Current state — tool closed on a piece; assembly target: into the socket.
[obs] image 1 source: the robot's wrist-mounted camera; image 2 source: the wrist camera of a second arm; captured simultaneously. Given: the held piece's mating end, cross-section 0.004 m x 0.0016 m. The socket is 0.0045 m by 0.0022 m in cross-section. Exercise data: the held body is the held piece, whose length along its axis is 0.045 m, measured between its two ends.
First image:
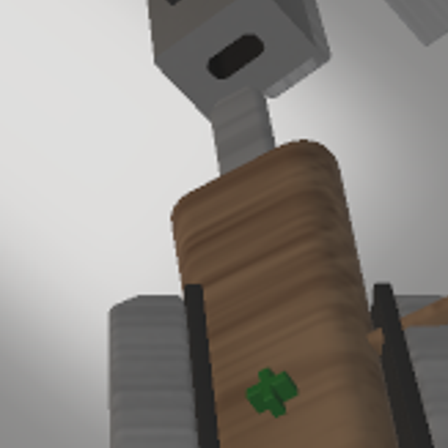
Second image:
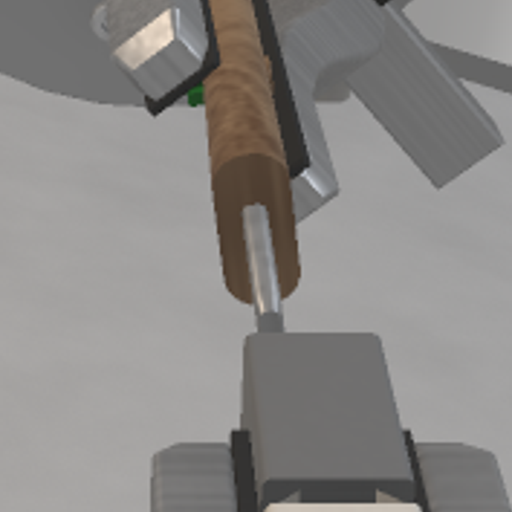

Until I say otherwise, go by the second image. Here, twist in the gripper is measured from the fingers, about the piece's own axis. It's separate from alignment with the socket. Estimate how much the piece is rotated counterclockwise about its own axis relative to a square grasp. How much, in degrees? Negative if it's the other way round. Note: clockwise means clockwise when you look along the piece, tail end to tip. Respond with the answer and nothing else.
32

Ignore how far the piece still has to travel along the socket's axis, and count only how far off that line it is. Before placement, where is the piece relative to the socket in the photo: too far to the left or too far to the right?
It's too far to the left.

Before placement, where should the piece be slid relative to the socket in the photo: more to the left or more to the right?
It should be slid more to the right.
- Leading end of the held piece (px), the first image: [236, 99]
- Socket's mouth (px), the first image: [235, 56]
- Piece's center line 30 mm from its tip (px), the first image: [290, 385]
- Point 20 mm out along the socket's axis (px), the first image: [266, 214]
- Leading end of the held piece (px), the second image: [271, 331]
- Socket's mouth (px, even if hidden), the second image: [308, 407]
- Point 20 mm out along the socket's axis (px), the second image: [278, 226]
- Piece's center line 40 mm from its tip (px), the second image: [229, 47]
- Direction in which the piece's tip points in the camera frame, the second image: [0.00, 0.47, -0.88]
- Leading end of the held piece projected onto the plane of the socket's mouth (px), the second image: [282, 410]
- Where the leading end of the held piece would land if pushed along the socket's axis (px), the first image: [225, 42]

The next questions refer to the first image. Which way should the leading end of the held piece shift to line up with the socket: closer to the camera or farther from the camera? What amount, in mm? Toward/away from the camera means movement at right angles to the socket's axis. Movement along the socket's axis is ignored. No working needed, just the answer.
Farther, 1 mm

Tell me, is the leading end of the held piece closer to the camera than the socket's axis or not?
Yes
